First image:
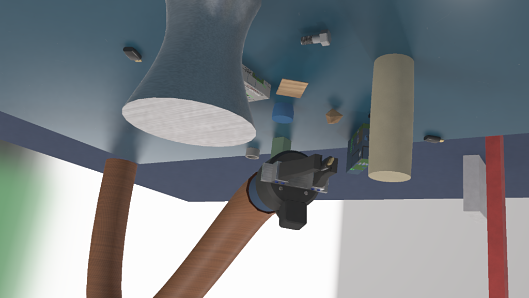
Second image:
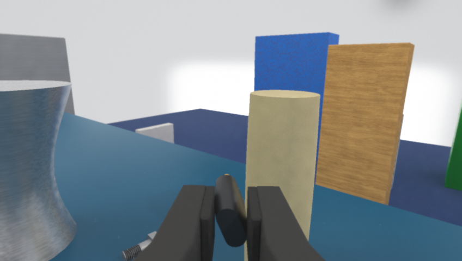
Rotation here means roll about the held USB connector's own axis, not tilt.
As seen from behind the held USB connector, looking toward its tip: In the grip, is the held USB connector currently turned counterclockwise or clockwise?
Counterclockwise
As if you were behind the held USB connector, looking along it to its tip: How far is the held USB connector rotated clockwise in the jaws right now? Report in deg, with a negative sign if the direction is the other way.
-21
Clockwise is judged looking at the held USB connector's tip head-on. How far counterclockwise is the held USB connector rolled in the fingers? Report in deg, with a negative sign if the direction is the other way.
-21
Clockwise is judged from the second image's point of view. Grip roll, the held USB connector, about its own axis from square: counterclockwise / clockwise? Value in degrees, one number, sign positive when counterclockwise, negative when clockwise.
21
